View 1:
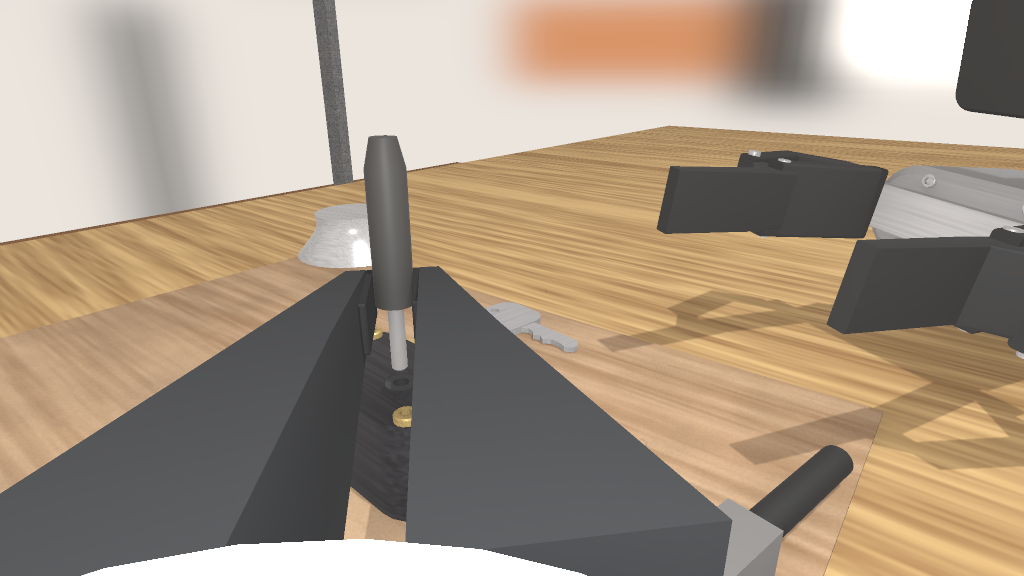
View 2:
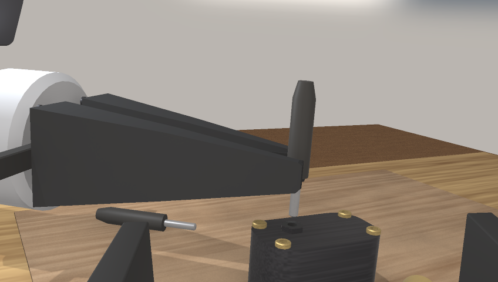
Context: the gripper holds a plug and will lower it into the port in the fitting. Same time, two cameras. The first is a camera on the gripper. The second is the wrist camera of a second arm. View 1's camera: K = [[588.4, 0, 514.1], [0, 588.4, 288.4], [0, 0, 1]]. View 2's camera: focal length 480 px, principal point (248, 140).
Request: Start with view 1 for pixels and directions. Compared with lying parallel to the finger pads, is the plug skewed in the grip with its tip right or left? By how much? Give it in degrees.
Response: 0 deg
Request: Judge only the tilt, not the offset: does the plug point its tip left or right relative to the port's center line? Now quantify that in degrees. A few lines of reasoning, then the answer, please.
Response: Tip at (400, 368)
50 mm back along its center line: (385, 172)
If it were straight, that would be at (383, 172)
The difference has a component of 2.0 px right
At about 4.51 px/mm, that's 2.0 / 4.51 = 0.4 mm
Its back end leans asin(0.4 / 50) = 0° that way
Answer: 0 deg
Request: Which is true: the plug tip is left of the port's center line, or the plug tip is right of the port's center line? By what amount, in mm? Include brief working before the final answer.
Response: Tip at (400, 368), port at (401, 382)
Gap along the axis ≈ 4.0 mm
Pushed straight in, it lands at (401, 382)
Its miss has a component of 0.0 px right
Scale that way ≈ 3.95 px/mm
Offset = 0.0 / 3.95 = 0.0 mm
Answer: 0.0 mm
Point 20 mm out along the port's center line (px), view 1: (395, 311)
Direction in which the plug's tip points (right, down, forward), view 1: [0.00, 0.94, 0.35]
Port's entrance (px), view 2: (292, 224)
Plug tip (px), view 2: (293, 215)
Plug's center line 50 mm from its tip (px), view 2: (304, 100)
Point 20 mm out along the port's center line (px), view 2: (296, 180)
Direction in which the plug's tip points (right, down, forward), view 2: [-0.07, 0.97, 0.22]
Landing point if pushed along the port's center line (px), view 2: (292, 224)
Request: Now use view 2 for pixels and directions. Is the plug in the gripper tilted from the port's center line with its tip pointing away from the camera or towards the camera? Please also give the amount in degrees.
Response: Away, 1 deg
